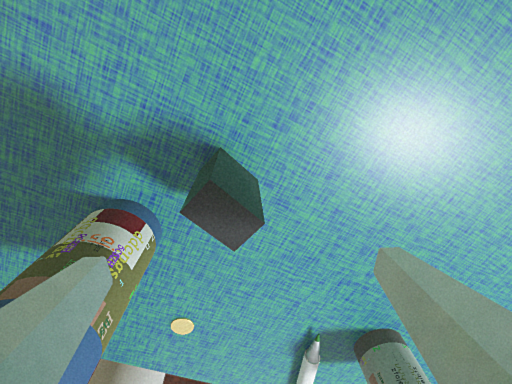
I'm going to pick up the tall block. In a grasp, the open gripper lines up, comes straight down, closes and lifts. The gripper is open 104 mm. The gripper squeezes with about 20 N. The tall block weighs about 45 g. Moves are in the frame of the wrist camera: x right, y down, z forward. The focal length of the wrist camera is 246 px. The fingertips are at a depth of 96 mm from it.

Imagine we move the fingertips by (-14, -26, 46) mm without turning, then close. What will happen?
It's held firmly, and lifts cleanly.
